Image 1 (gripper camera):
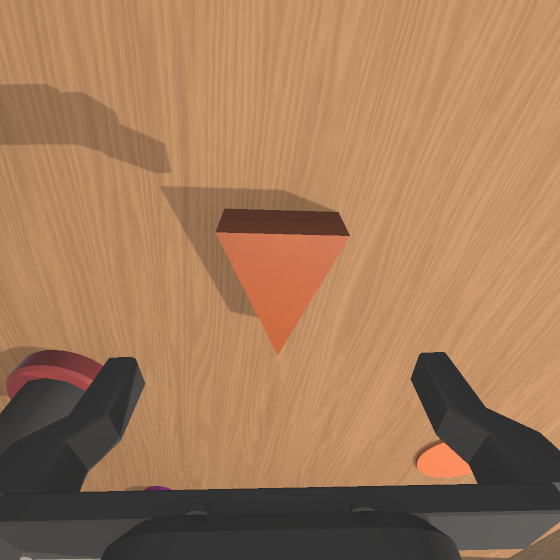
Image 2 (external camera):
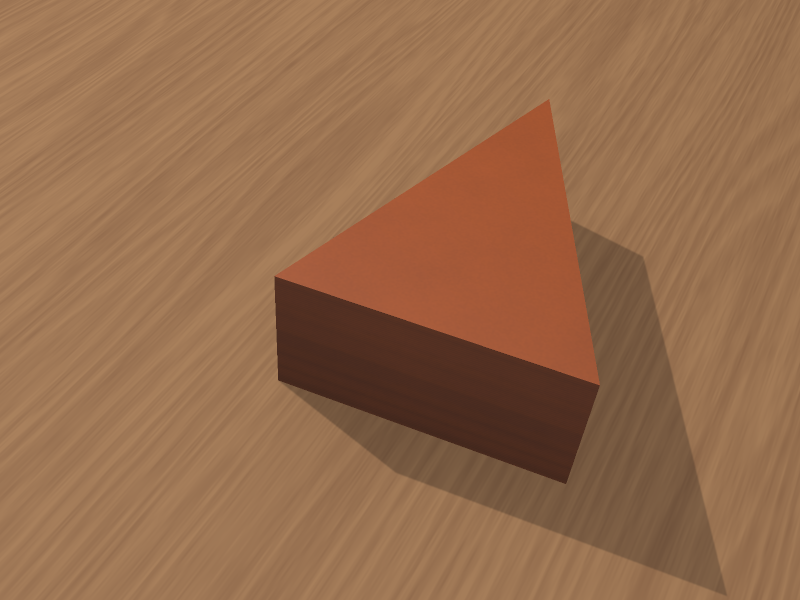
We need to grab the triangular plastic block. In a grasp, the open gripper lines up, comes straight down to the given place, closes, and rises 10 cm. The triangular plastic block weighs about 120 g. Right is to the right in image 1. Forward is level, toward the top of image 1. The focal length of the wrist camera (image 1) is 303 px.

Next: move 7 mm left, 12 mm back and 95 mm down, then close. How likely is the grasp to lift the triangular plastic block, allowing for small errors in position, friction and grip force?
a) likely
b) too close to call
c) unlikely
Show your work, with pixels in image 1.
Open fingertips: (188, 265) and (342, 263)
Their height above the table: 21 mm
Way in: clear.
The fingers overlap it by 15 mm from their tips.
Width at the pads: 57 mm
Once gripped, the pads press on it about 20° from head-on.
Weight: about 120 g
Center of mass: (280, 266), 4 mm horizontally from the middle of where it's gripped
The pads can hold that.
Answer: a

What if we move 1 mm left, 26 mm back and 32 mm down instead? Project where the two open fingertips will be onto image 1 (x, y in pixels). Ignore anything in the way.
(175, 355) and (374, 351)

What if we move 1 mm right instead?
(142, 371) and (416, 367)

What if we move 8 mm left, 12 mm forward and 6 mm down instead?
(115, 335) and (393, 331)

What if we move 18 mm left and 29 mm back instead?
(114, 418) and (353, 414)
